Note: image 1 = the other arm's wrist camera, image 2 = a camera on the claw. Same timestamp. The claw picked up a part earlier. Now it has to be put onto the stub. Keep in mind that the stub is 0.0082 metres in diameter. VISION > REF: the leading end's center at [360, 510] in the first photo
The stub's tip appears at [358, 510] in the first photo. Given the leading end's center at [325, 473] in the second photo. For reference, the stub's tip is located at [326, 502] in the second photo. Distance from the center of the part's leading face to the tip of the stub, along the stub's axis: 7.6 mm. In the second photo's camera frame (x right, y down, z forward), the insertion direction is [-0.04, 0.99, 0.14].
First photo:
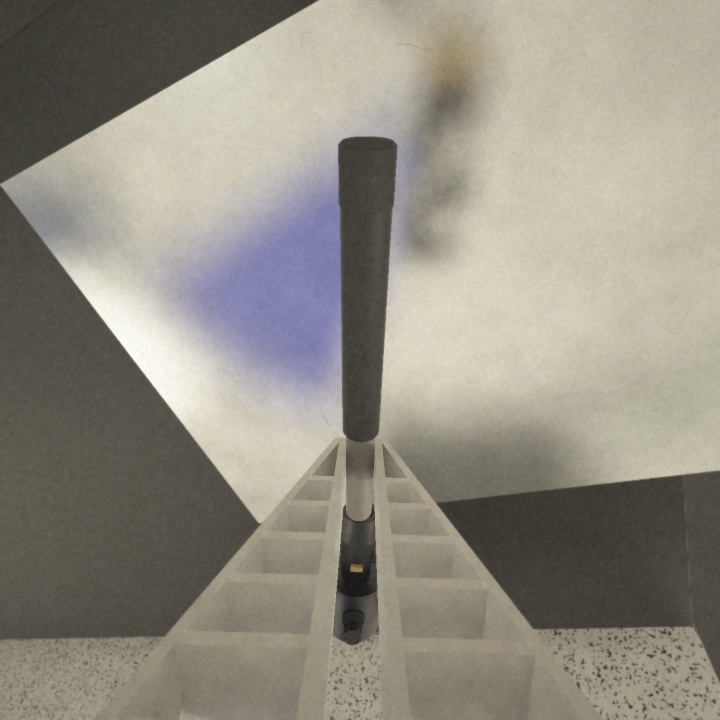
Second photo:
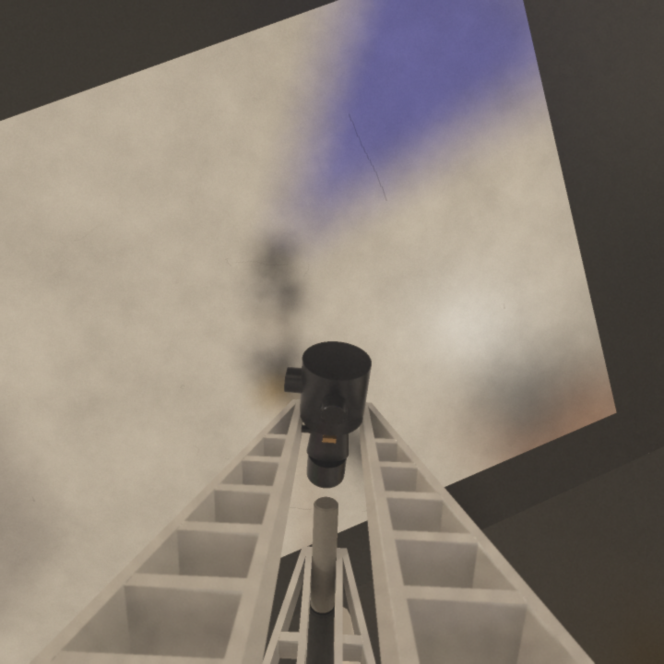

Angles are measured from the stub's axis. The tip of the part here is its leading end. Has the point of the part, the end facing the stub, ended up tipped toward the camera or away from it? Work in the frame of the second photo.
Away from it
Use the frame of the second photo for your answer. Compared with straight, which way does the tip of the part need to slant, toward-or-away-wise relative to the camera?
Toward the camera
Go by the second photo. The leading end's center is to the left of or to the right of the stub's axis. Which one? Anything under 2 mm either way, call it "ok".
ok
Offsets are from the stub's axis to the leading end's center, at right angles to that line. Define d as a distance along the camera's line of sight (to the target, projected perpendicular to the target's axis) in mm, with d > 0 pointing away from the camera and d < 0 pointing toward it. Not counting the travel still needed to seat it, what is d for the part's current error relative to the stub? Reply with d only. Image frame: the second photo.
5.2
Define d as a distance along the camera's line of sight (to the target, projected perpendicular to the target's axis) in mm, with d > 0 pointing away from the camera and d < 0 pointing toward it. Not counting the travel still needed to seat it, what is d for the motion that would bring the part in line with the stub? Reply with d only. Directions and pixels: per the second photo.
-5.2
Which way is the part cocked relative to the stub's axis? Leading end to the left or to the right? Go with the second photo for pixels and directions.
Left
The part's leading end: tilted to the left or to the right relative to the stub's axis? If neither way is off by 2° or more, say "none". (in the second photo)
Left
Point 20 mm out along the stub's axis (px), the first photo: [358, 544]
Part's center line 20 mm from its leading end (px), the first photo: [356, 559]
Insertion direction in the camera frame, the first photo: [0.01, -0.80, -0.60]
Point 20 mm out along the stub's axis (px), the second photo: [328, 444]
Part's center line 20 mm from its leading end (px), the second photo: [330, 428]
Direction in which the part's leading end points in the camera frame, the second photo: [-0.08, 0.87, 0.50]
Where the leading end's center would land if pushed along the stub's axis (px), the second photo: [324, 493]
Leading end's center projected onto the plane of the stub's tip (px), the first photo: [361, 497]
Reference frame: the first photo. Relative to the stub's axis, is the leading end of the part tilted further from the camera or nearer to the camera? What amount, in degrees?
22° further
